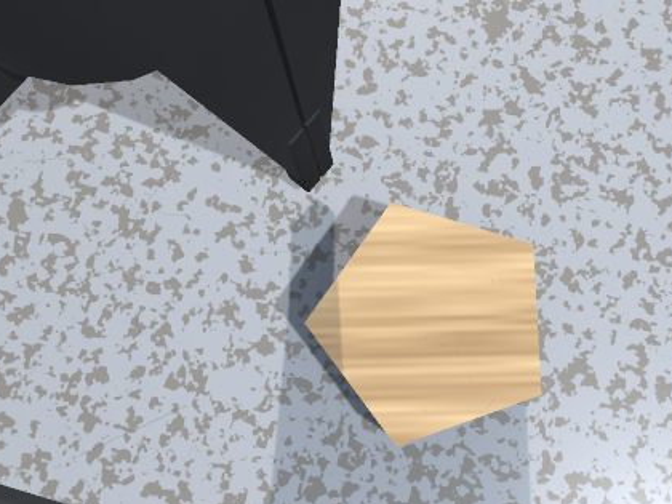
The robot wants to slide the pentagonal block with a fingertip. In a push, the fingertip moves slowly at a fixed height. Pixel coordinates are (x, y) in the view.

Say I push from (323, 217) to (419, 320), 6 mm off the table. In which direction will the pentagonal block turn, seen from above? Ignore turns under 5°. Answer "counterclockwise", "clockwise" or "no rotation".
no rotation
